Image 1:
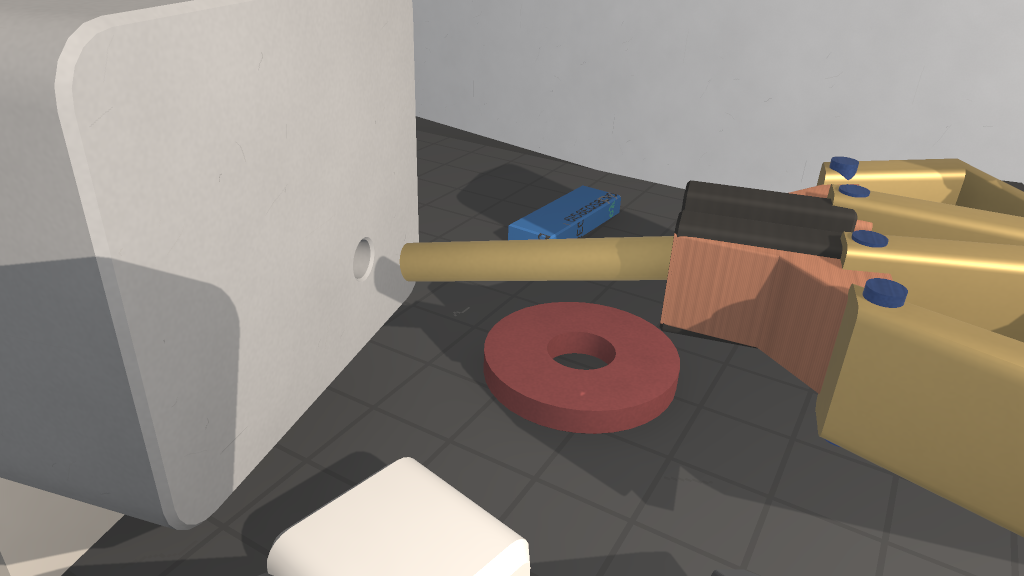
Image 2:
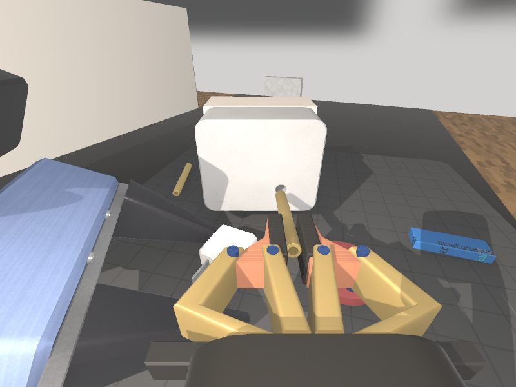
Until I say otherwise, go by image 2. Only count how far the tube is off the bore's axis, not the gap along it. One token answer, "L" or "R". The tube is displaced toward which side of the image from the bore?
L
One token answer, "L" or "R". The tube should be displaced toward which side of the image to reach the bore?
R
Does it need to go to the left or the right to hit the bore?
right
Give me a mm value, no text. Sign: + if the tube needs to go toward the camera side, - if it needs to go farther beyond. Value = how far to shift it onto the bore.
-2.1
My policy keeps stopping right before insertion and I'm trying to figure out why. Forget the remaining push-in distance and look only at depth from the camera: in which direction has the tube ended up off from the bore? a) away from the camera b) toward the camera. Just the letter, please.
b
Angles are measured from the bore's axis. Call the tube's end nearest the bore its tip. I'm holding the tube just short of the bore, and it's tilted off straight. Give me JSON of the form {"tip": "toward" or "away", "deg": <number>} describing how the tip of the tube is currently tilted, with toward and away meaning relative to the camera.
{"tip": "away", "deg": 11.5}
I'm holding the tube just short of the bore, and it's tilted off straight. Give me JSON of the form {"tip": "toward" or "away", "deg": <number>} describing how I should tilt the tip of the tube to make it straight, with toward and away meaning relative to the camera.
{"tip": "toward", "deg": 11.5}
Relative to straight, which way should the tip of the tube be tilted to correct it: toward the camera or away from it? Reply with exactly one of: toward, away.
toward
